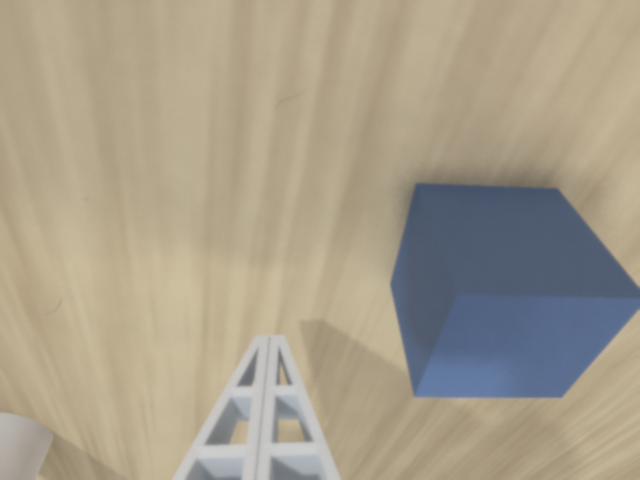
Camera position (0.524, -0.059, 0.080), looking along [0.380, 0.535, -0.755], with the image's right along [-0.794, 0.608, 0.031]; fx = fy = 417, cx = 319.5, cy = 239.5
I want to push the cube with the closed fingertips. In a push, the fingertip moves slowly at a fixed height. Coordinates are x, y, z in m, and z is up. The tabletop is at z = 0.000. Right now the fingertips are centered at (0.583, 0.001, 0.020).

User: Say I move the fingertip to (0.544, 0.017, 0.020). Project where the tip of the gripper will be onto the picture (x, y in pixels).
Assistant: (449, 307)

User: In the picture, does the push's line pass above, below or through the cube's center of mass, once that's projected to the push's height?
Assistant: Through it

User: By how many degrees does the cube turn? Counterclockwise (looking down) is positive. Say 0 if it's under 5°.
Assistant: 0

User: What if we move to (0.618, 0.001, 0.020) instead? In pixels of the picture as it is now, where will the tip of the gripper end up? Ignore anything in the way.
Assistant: (173, 389)
